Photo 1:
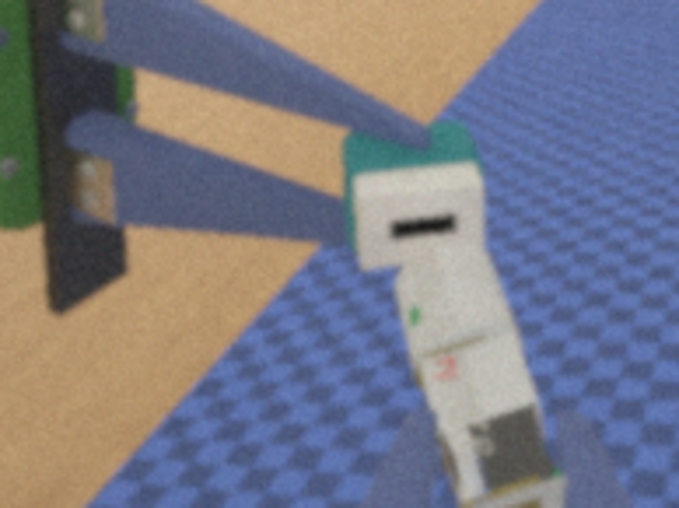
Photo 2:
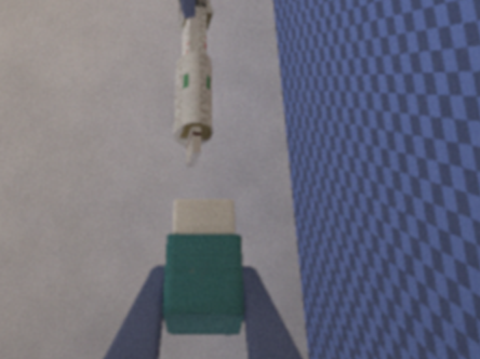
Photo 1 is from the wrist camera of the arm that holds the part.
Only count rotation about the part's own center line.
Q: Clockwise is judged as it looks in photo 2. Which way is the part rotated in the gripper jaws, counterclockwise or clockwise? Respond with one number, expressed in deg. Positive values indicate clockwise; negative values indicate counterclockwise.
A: 11

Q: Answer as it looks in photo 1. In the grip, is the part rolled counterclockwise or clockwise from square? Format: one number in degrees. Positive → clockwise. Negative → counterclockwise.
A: -11

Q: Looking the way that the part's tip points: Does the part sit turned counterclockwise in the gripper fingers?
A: yes

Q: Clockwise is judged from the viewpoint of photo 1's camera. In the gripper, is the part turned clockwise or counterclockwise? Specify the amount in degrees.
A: counterclockwise, 11°
